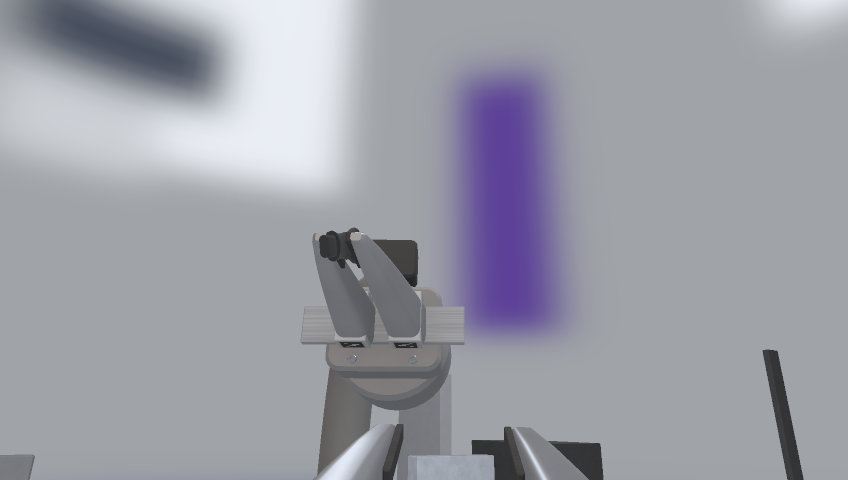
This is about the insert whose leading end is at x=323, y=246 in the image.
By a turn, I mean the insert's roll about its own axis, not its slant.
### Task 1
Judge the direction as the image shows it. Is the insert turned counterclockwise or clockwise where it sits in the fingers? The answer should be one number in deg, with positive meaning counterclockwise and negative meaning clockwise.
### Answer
4
